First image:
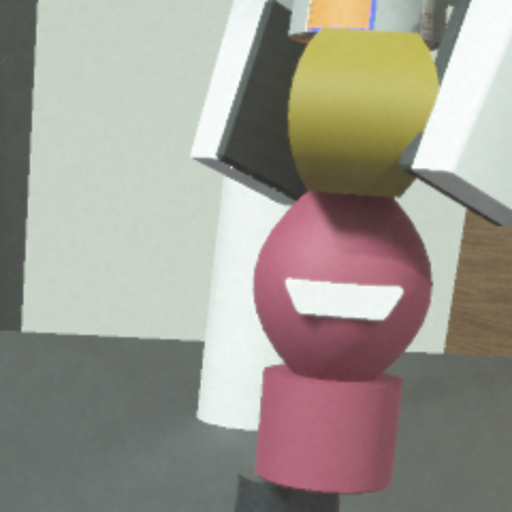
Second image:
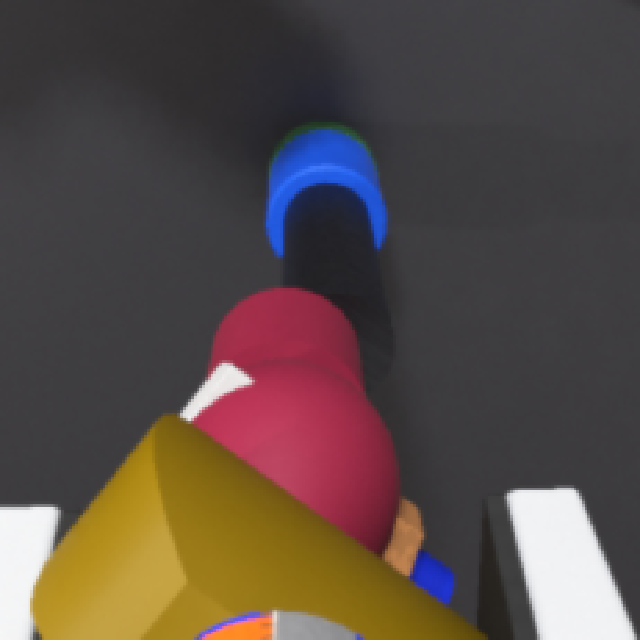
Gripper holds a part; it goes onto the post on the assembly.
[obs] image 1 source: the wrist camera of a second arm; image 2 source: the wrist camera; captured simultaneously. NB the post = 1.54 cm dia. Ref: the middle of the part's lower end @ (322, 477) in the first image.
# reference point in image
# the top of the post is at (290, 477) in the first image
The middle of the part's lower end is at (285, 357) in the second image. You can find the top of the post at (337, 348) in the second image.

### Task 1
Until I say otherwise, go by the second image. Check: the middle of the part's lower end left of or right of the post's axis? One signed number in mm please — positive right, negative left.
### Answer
-6.8
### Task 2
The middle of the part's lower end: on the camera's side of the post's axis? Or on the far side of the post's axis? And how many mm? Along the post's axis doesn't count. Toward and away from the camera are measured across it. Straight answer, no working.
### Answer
0.3 mm to the far side
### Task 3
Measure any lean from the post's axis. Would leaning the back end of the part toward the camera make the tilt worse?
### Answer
Yes
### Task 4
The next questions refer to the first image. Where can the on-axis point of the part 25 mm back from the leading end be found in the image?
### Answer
(340, 296)
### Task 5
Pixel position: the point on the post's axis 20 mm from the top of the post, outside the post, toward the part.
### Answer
(307, 338)
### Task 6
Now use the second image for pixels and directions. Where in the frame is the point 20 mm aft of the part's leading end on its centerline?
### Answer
(284, 447)
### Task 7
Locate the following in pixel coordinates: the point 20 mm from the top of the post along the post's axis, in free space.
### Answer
(345, 440)
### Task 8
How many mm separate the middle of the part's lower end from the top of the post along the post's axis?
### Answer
1.6 mm
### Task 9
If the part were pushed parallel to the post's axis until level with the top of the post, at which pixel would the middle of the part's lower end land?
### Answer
(285, 351)
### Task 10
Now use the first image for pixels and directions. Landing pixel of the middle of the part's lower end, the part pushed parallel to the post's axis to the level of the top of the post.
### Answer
(321, 488)
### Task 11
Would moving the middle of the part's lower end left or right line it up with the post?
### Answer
left
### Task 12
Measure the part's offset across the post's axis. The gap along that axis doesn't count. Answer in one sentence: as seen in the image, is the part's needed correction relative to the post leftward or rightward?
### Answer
Its needed correction is leftward.
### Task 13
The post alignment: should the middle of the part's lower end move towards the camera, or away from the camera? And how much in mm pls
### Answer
5.0 mm away
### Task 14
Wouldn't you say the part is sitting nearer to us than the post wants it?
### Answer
Yes
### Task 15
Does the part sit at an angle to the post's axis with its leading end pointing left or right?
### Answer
right
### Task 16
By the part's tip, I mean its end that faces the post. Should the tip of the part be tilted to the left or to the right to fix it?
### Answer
The tip should be tilted to the left.
